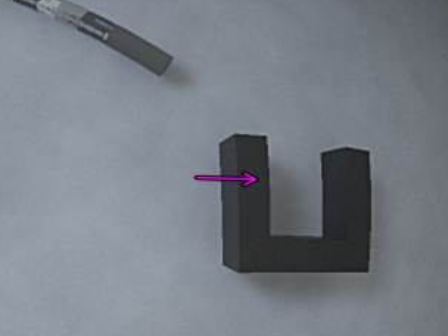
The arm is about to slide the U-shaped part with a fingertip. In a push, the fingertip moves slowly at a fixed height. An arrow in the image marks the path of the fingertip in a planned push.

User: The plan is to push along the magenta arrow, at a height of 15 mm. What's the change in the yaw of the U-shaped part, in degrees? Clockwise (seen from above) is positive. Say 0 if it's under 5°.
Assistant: 12
